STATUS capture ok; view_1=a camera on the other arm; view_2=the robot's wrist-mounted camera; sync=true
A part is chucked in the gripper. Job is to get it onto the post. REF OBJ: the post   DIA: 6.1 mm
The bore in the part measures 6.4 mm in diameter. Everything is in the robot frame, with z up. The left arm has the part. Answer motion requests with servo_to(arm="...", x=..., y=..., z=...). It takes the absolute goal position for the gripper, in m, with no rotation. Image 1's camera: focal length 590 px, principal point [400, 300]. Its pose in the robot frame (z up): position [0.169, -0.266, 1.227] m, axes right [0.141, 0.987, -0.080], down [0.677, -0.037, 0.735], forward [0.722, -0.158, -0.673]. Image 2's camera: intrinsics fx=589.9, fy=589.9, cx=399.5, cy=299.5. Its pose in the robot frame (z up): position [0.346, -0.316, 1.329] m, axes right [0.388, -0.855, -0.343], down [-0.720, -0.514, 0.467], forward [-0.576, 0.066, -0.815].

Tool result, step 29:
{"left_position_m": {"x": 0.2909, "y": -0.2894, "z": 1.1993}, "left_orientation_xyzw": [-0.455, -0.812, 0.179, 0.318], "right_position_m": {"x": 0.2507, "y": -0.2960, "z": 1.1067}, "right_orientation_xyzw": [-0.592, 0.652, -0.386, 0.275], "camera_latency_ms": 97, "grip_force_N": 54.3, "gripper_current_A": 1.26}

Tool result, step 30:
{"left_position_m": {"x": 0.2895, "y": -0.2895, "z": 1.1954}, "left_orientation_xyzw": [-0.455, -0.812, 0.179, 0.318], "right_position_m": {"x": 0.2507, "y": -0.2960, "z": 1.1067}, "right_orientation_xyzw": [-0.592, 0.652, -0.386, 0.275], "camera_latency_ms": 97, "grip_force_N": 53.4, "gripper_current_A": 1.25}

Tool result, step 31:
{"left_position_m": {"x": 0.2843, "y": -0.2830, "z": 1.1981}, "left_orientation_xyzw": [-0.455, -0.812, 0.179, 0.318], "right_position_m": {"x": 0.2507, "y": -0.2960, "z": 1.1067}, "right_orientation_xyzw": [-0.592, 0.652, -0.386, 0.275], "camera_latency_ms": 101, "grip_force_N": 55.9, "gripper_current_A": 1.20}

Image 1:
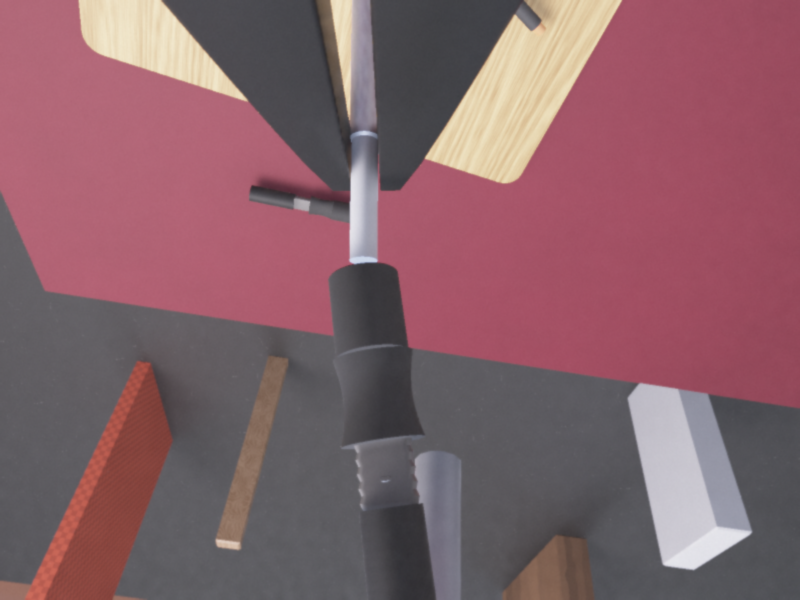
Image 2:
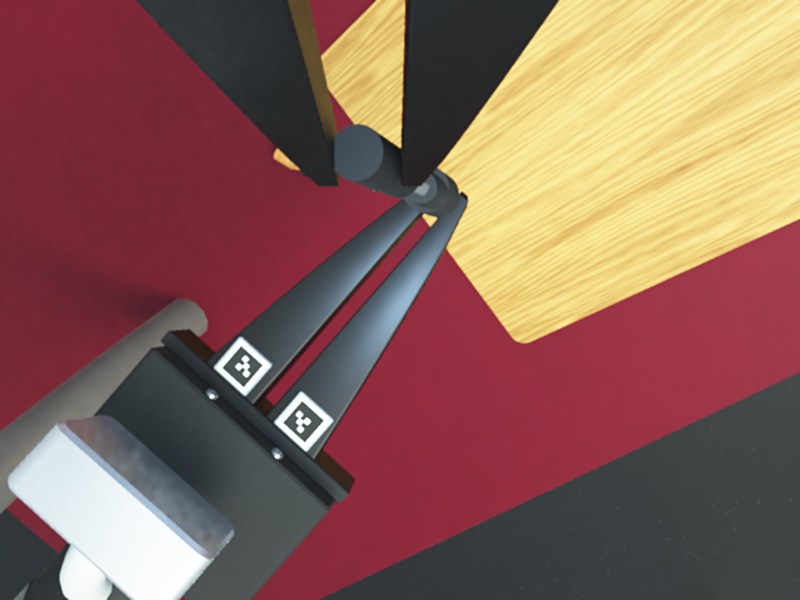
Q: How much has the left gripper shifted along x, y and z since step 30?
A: {"x": -0.0052, "y": 0.0065, "z": 0.0027}

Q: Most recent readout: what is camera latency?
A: 101 ms
